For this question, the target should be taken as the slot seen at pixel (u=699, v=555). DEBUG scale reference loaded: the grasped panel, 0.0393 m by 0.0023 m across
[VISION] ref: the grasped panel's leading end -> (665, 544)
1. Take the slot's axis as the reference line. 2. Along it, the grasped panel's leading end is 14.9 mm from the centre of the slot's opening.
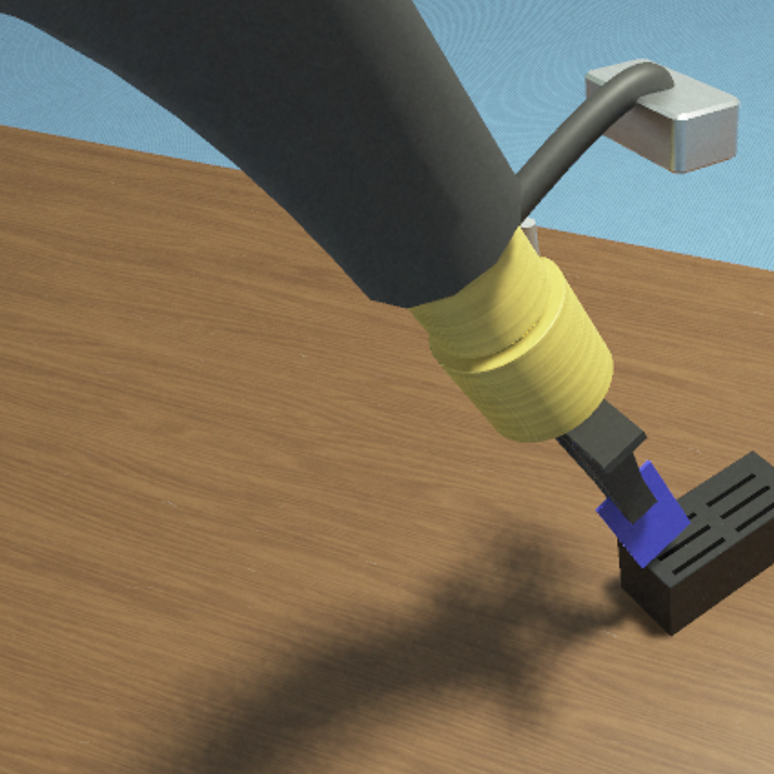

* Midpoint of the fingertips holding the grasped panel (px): (635, 504)
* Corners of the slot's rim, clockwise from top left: (671, 571), (722, 537), (726, 540), (675, 575)
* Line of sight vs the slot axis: 38°
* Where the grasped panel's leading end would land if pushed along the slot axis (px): (666, 560)
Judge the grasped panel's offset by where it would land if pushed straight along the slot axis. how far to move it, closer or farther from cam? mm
farther, 3.0 mm
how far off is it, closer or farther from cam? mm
closer, 3.0 mm
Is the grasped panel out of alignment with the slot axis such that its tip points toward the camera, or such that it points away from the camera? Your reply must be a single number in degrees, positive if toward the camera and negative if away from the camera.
-9
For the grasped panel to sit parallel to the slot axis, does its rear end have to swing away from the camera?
Yes
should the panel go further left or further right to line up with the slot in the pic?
further right
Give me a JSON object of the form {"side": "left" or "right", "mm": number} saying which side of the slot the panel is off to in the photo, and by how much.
{"side": "left", "mm": 19.8}
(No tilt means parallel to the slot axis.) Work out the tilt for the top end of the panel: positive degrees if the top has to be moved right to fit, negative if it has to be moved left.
+19°
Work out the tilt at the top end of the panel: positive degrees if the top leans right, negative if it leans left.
-19°
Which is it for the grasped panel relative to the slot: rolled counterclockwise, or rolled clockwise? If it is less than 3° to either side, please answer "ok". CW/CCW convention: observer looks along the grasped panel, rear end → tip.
ok
